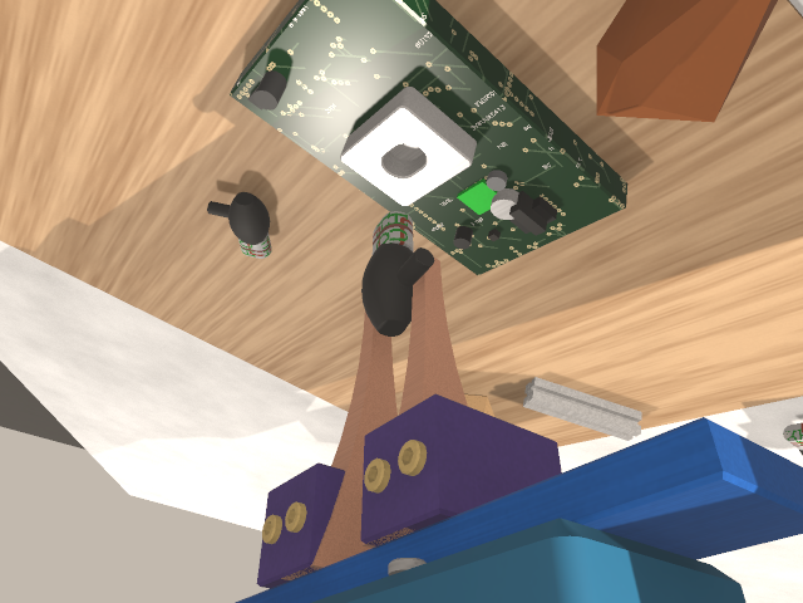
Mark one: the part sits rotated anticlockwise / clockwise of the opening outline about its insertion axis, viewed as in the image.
anticlockwise
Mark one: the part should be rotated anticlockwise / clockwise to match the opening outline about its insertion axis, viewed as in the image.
clockwise
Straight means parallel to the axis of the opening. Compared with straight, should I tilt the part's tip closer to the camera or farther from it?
Closer to the camera.
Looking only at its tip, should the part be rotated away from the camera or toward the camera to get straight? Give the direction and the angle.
Toward the camera, 7°
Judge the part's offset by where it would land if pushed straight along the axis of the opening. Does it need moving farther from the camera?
Yes.
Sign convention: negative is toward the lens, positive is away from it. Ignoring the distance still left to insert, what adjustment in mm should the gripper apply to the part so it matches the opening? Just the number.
3.9
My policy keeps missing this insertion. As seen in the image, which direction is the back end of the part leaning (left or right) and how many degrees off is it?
Right, 12 degrees
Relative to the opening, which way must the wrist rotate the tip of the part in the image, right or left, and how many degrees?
Right, 12 degrees
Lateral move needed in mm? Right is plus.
-2.1 mm
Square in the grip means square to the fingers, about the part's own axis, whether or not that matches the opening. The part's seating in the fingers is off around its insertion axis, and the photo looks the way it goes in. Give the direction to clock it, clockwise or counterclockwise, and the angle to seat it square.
clockwise, 9°
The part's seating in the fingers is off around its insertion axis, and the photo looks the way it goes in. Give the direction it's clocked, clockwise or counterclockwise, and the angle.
counterclockwise, 9°
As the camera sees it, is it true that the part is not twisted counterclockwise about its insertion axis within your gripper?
No
